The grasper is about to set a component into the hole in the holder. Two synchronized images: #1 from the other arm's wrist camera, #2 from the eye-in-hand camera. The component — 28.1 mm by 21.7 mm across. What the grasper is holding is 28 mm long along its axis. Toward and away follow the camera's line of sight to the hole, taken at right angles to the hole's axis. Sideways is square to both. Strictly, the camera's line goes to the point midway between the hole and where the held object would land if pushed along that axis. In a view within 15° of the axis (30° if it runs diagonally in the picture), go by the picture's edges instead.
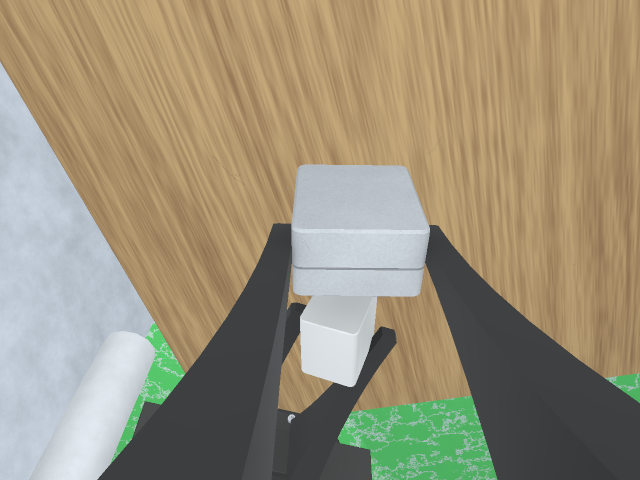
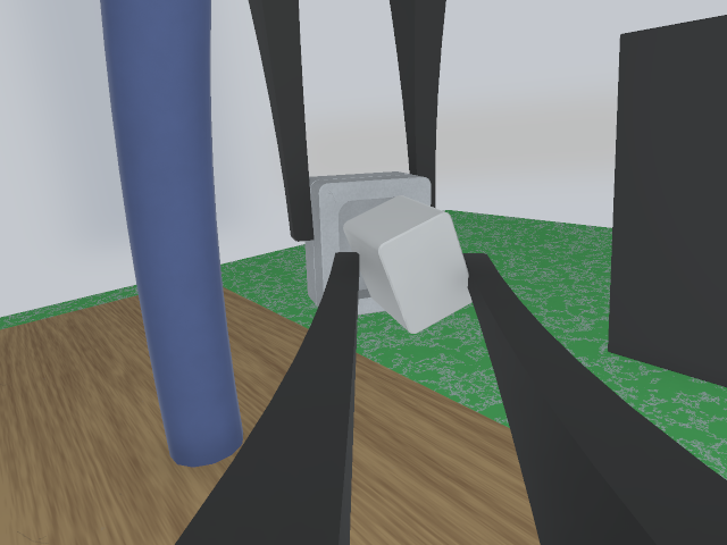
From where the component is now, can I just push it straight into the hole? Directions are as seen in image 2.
No. Turn the component 21° clockwise, as seen from its rear end. Move the component 5.7 mm to the far side. Then slide it straight in.
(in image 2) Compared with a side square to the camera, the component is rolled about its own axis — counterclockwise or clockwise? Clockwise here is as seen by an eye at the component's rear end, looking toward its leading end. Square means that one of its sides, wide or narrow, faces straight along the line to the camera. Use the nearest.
clockwise
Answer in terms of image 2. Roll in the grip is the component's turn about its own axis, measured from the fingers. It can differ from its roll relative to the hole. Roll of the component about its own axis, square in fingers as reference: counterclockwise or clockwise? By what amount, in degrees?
22° counterclockwise
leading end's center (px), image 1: (340, 301)
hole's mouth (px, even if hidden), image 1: (352, 254)
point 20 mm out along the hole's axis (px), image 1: (350, 298)
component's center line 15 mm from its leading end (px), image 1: (339, 330)
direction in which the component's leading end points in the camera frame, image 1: [0.00, -0.82, -0.57]
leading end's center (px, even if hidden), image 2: (387, 248)
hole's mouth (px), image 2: (378, 248)
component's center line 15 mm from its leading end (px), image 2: (408, 261)
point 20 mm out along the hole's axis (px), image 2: (402, 262)
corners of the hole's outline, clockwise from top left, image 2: (337, 201), (415, 195), (415, 291), (341, 301)
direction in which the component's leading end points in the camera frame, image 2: [-0.36, -0.29, 0.89]
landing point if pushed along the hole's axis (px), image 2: (367, 237)
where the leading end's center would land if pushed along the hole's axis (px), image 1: (342, 261)
